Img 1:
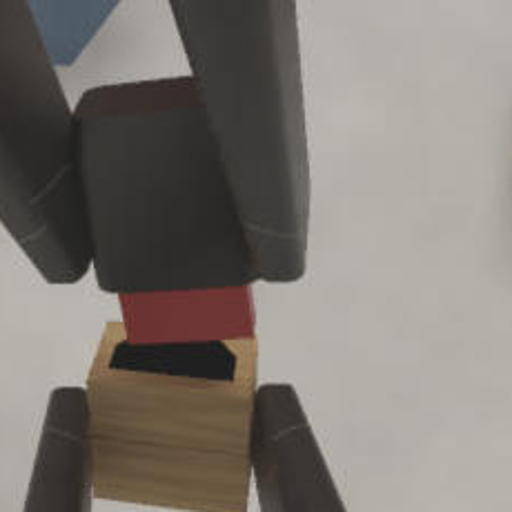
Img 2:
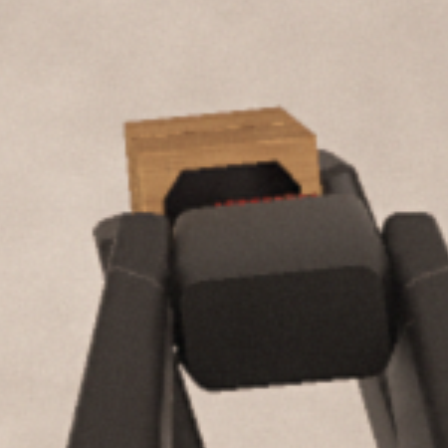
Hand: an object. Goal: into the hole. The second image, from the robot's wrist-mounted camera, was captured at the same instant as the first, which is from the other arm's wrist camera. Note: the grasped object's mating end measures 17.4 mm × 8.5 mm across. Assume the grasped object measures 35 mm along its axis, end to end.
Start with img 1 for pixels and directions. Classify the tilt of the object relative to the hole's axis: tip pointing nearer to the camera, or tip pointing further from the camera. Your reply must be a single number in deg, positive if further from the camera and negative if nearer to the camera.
-1
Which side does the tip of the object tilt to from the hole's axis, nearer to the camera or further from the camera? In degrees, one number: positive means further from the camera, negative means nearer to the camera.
-1
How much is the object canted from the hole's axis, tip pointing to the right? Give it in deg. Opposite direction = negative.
9
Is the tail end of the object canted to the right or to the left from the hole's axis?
Left
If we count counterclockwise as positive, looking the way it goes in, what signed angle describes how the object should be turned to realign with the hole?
-2°
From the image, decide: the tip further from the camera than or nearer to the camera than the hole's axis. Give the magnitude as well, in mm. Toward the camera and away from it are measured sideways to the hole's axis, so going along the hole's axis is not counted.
Nearer, 2.9 mm
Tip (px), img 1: (193,324)
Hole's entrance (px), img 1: (174,355)
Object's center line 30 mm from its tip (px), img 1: (158,128)
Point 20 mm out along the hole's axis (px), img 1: (173,237)
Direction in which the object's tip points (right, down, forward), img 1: [0.19, 0.89, 0.42]
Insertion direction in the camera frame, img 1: [0.04, 0.89, 0.46]
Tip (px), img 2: (270,231)
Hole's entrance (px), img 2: (232,200)
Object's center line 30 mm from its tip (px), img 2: (282,313)
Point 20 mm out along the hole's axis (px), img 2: (262,242)
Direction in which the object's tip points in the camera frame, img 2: [0.07, -0.05, 1.00]
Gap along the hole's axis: 7.6 mm
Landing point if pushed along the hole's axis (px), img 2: (258,216)
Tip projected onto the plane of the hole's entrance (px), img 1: (193,367)
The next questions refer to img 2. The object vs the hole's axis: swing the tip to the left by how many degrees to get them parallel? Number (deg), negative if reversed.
9
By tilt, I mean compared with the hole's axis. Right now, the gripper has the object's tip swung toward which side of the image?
Right
